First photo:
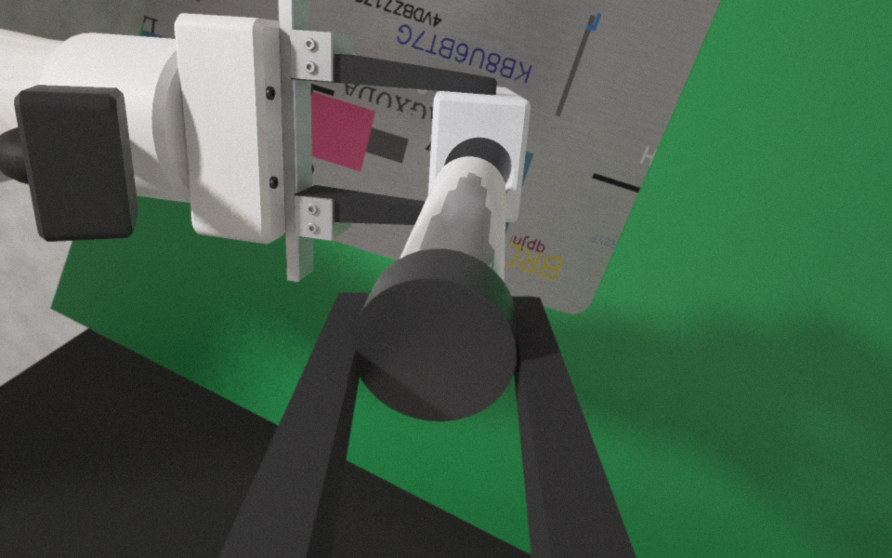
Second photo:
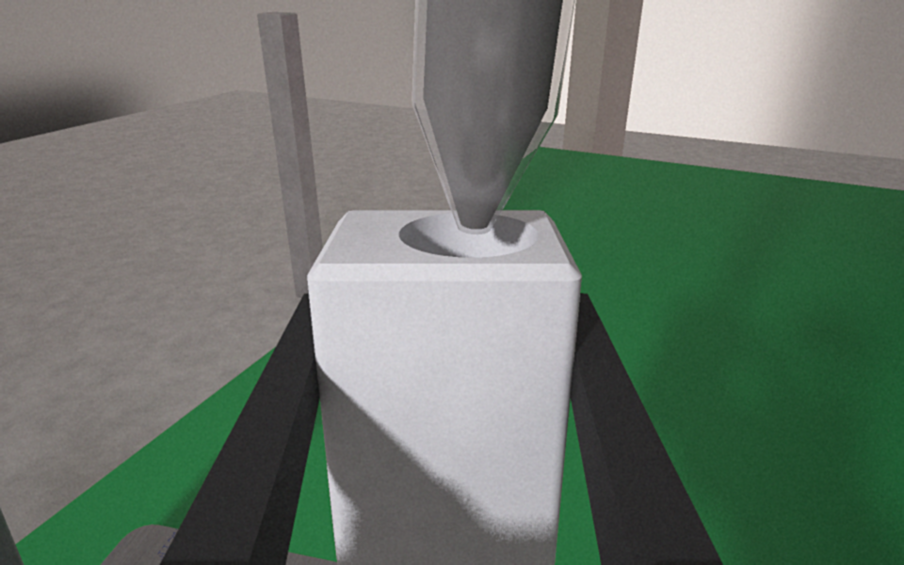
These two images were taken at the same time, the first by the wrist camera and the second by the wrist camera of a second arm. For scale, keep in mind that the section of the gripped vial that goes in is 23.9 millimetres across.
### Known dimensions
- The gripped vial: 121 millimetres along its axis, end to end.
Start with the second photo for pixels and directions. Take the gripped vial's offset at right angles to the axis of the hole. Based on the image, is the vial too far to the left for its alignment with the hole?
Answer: No
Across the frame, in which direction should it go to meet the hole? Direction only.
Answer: left
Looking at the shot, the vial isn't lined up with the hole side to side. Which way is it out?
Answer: Right
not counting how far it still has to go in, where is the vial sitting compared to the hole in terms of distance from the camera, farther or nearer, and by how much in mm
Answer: nearer, 2 mm
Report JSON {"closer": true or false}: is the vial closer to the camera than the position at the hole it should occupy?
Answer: {"closer": true}
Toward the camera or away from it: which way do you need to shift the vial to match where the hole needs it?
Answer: Away
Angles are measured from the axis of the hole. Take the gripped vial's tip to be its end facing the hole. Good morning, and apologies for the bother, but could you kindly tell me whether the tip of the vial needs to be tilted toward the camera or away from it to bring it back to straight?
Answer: Toward
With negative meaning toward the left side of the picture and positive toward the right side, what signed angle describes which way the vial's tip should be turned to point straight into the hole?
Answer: +4°
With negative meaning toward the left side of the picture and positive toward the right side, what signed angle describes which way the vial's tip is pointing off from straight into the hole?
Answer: -4°
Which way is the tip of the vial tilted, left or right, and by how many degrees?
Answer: Left, 4 degrees
